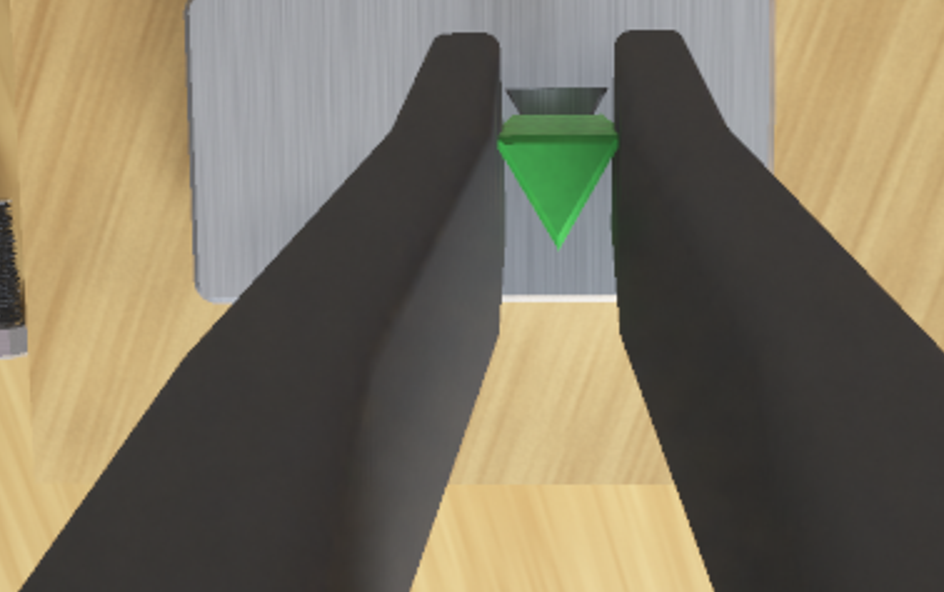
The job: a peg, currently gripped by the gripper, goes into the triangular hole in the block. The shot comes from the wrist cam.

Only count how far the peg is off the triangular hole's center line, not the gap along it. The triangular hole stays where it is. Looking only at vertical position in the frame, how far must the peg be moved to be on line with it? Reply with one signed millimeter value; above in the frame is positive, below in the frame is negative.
+2.7 mm

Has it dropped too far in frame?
Yes

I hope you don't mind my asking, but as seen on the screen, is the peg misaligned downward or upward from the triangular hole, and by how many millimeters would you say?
Downward, 2.7 mm
